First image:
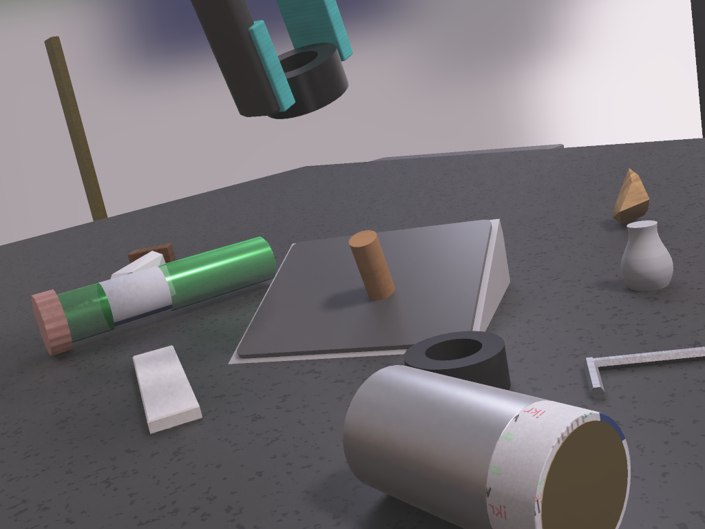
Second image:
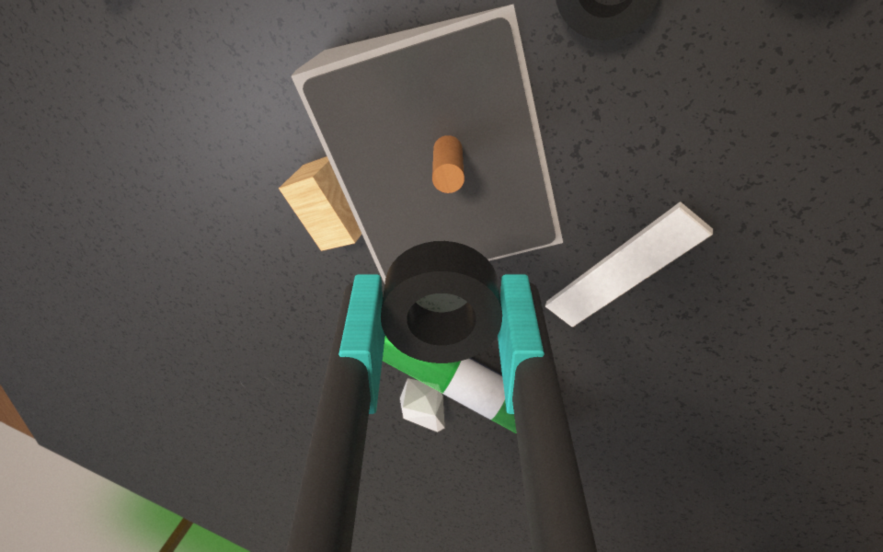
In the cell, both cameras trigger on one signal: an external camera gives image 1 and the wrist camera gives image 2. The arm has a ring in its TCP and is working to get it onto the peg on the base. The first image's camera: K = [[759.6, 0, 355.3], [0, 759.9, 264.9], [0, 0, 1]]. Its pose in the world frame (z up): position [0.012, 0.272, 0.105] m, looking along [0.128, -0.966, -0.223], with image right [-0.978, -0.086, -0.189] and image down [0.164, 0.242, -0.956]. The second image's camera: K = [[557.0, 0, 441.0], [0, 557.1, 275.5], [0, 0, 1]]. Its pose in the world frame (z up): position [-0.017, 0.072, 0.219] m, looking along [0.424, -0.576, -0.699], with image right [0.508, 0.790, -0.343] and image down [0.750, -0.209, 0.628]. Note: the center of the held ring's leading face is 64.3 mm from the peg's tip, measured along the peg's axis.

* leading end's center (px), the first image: [307, 98]
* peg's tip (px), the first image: [362, 238]
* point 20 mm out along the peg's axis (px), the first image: [348, 198]
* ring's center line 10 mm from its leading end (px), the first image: [298, 74]
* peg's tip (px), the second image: [448, 178]
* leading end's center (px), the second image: [441, 287]
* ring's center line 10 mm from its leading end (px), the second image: [441, 309]
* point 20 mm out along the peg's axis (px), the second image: [448, 203]
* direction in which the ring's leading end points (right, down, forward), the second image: [0.00, -0.60, 0.80]
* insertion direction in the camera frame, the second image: [0.01, -0.58, 0.81]
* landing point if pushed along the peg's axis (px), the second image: [442, 189]
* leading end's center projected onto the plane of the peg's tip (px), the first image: [356, 234]
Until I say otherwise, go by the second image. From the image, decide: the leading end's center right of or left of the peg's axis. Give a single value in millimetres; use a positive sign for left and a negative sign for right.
+2.3
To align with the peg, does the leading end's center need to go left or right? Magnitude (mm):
2.3 mm right
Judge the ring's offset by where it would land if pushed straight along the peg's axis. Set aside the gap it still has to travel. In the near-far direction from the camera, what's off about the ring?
It's too far from the camera.
